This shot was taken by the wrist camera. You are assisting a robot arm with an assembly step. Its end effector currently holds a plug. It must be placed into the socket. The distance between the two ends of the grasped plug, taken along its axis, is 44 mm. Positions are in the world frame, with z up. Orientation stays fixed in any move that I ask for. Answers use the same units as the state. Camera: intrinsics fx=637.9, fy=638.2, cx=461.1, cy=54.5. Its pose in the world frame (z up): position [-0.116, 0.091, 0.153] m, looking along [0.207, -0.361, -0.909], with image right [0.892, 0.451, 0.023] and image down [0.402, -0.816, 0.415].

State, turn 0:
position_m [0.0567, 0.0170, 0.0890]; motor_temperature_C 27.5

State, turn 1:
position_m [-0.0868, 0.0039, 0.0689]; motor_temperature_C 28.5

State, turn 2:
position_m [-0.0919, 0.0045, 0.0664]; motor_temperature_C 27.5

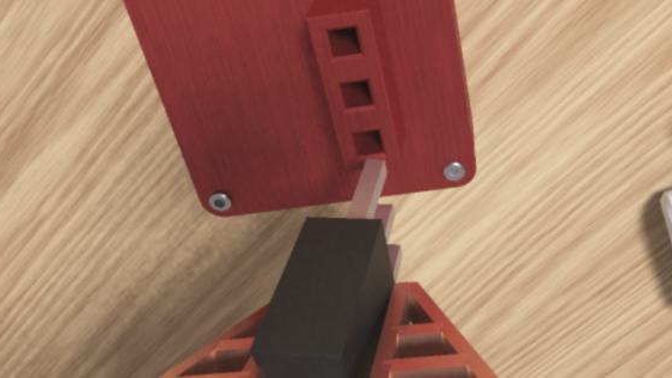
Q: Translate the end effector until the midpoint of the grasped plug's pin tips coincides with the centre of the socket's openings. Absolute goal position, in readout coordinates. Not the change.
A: [-0.1069, 0.0212, 0.0568]
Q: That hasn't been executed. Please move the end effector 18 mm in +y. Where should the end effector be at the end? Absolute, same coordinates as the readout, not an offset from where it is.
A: [-0.0919, 0.0225, 0.0664]
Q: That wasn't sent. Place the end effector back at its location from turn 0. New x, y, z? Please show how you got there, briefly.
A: Now at [-0.0919, 0.0045, 0.0664]
Move by [0.1486, 0.0125, 0.0226]
x: -0.0919 + 0.1486 = 0.0567
y: 0.0045 + 0.0125 = 0.0170
z: 0.0664 + 0.0226 = 0.0890
Answer: [0.0567, 0.0170, 0.0890]
